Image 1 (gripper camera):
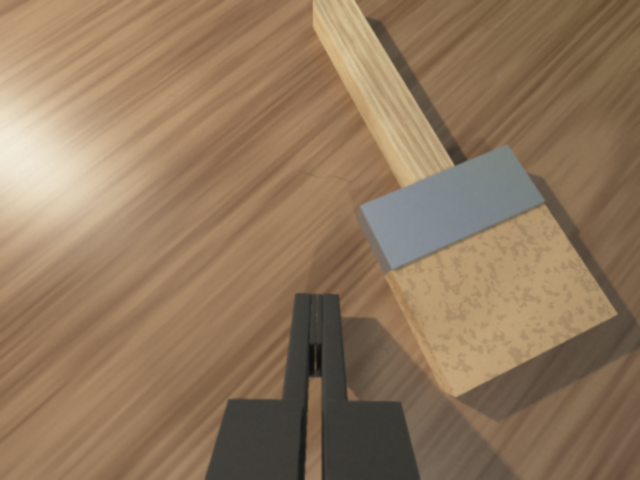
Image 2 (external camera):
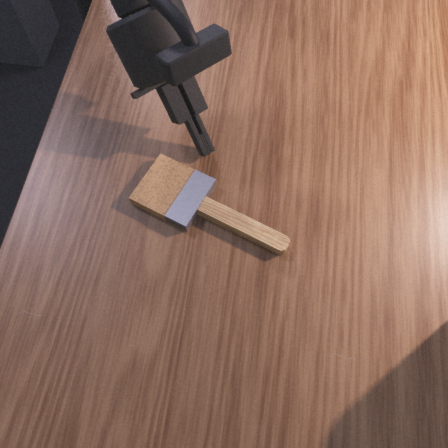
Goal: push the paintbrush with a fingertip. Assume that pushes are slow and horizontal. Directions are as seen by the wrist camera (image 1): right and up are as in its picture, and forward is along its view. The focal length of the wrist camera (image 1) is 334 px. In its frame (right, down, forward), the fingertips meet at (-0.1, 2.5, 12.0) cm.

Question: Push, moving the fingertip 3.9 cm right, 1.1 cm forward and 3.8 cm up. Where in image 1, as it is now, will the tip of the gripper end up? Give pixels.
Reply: (417, 207)

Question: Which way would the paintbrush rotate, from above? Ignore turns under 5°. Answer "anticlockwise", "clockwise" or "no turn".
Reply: no turn

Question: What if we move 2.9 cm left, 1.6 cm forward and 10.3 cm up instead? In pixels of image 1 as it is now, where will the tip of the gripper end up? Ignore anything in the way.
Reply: (245, 48)
